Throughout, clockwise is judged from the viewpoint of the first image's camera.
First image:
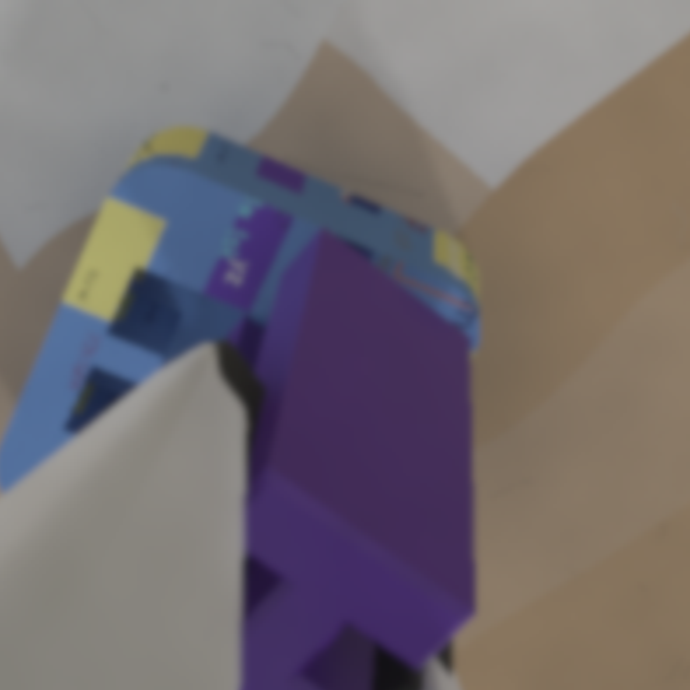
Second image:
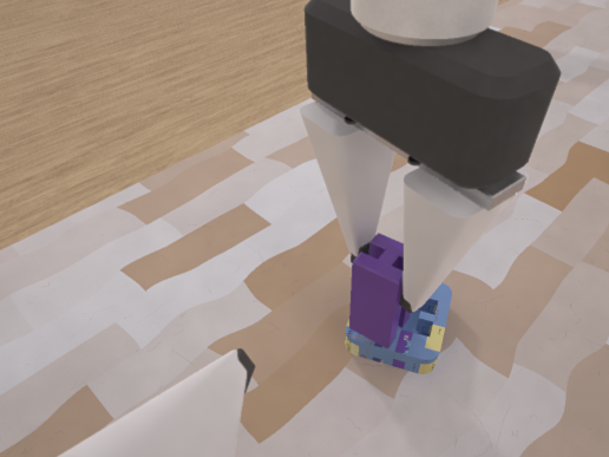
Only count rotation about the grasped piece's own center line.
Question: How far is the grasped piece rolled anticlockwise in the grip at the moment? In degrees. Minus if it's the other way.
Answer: 18
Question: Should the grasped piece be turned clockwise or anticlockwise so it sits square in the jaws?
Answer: clockwise
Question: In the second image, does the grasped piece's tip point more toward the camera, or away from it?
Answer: away
